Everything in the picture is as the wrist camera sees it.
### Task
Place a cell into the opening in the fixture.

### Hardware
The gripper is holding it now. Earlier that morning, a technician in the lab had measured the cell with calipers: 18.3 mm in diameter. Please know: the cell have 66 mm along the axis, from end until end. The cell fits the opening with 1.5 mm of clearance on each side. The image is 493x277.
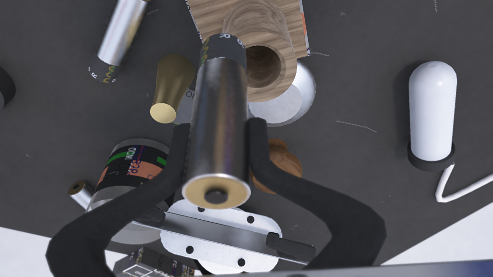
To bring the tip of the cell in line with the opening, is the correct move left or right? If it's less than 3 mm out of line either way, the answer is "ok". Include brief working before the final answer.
Tip at (223, 53), opening at (257, 70)
Gap along the axis ≈ 5.4 mm
Pushed straight in, it lands at (224, 47)
Its miss has a component of 33.5 px left
Scale that way ≈ 2.33 px/mm
Offset = 33.5 / 2.33 = 14.4 mm
=> right
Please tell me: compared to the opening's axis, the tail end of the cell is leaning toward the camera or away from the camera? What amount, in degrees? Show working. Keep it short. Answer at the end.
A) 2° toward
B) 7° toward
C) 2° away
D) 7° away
If it were straight, the cell would be seen about 27° from end-on
It's seen about 34° from end-on
Its tail end leans 34 - 27 = 7° away from the camera, so its tip points toward the camera
=> D
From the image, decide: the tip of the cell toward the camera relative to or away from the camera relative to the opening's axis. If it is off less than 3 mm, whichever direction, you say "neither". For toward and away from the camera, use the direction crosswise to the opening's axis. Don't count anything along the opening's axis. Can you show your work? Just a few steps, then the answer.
Tip at (223, 53), opening at (257, 70)
Gap along the axis ≈ 5.4 mm
Pushed straight in, it lands at (224, 47)
Its miss has a component of 22.8 px toward the camera
Scale that way ≈ 2.13 px/mm
Offset = 22.8 / 2.13 = 10.7 mm
=> toward
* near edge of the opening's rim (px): (258, 47)
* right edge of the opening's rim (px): (281, 70)
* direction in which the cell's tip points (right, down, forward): [-0.02, -0.76, 0.65]
